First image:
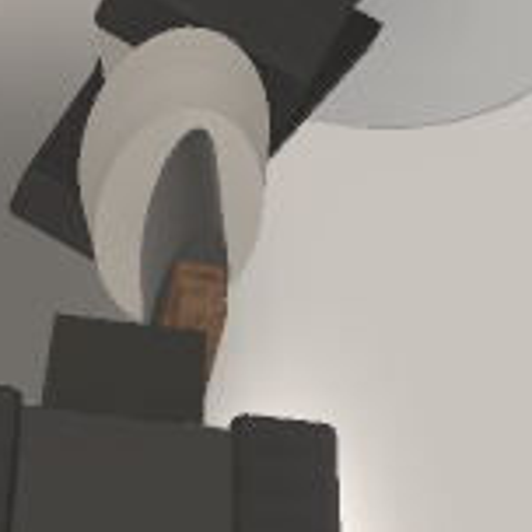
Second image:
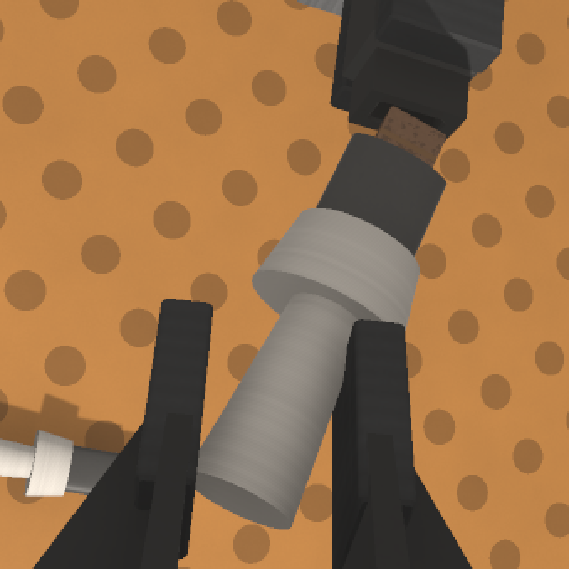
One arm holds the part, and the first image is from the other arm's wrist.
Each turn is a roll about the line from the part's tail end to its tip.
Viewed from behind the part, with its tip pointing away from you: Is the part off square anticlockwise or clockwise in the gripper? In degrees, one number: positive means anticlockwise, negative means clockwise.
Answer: -8.8

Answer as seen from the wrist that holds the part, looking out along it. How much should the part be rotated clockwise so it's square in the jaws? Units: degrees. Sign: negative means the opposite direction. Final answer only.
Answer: -8.8
